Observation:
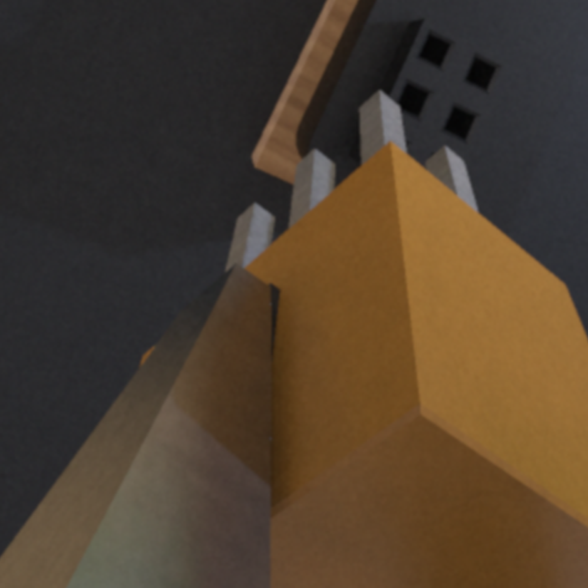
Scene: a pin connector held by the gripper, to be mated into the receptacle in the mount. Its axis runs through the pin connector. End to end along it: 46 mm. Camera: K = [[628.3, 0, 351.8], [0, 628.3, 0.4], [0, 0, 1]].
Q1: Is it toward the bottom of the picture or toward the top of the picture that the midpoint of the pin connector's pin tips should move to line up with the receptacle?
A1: up
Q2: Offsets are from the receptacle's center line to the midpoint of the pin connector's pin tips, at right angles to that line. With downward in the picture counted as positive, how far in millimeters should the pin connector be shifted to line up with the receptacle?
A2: -5.6 mm
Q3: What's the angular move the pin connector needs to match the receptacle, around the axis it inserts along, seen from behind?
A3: 15 degrees counterclockwise
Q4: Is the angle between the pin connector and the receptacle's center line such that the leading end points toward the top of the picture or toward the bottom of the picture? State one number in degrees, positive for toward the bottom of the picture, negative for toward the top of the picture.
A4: -26
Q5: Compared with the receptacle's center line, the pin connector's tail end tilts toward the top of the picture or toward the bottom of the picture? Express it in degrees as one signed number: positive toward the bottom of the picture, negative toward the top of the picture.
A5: 26
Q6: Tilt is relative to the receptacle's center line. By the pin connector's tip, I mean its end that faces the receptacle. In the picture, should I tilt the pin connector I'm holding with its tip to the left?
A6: Yes
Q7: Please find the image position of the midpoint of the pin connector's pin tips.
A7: (348, 190)
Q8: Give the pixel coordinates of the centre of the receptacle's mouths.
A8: (437, 111)
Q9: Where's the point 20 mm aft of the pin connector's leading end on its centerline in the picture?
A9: (349, 314)
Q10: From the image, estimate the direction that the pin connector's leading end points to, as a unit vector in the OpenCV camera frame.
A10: [-0.01, -0.37, 0.93]
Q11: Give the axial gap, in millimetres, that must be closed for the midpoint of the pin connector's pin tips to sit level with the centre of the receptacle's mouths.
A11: 47.9 mm
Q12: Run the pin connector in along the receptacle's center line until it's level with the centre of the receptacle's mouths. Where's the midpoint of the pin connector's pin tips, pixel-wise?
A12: (303, 141)
